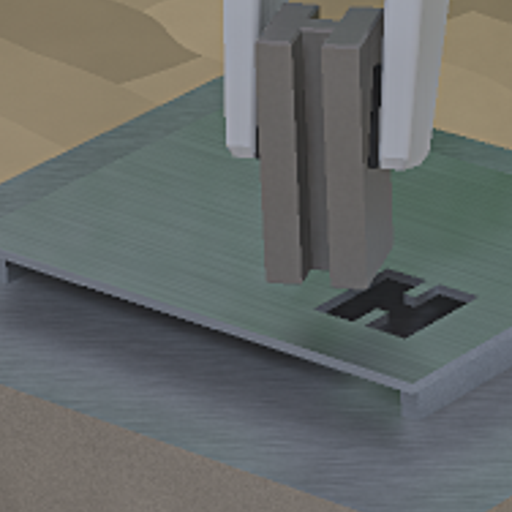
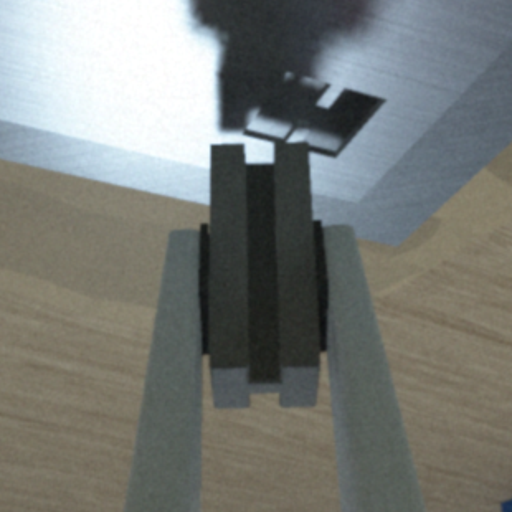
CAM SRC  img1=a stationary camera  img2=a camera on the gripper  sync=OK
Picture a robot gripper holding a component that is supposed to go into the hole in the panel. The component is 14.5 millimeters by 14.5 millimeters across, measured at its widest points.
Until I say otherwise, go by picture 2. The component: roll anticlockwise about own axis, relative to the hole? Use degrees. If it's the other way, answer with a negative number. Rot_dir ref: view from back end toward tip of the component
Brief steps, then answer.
Across its tip, its midline runs from (214, 169) to (304, 167)
Matched to the hole, that would run from (218, 159) to (299, 178)
So it's rolled about 25° anticlockwise
So: 25
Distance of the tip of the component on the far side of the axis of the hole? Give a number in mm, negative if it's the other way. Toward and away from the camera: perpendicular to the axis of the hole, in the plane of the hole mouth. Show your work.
Picture 2: tip at (259, 168), hole at (313, 117)
Picture 1: tip at (330, 265), hole at (396, 302)
Let g be the gap along the axis, d the offset away from picture 2's camera, and s the offset to the right in picture 2
s ≈ -8.5 mm
In picture 2 it looks 7.2 mm out along the axis: 0.8 g + 0.6 d + 0.02 s = 7.2
In picture 1 it looks 5.5 mm out along the axis: 0.9 g - 0.42 d - 0.09 s = 5.5
Solving: g = 6.8 mm, d = 3.2 mm
So: 3.2
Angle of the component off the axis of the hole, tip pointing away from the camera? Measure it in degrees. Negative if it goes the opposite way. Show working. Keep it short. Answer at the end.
If it were straight, the component would be seen about 55° from end-on
It's seen about 55° from end-on
Its back end leans 55 - 55 = 0°
So: 0
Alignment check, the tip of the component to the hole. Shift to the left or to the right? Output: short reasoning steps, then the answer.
Tip at (259, 168), hole at (313, 117)
Gap along the axis ≈ 6.7 mm
Pushed straight in, it lands at (258, 133)
Its miss has a component of 55.0 px to the left
Scale that way ≈ 6.49 px/mm
Offset = 55.0 / 6.49 = 8.5 mm
So: right
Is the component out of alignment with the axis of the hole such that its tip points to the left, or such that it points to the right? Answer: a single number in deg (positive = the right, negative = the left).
0
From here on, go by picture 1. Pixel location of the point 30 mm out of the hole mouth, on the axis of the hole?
(389, 104)
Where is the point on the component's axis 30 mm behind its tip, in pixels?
(321, 65)
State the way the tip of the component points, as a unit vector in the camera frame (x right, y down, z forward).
[0.06, 0.89, 0.46]
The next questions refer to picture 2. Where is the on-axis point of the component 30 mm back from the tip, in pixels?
(264, 347)
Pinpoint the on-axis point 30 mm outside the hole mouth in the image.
(322, 291)
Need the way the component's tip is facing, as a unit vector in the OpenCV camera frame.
[-0.01, -0.86, 0.51]
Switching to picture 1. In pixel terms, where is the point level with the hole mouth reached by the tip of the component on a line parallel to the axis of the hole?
(331, 309)
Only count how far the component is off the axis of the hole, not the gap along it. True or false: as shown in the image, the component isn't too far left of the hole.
False
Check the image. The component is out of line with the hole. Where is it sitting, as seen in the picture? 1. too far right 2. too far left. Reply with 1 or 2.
2
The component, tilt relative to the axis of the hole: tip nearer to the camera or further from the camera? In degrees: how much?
0°
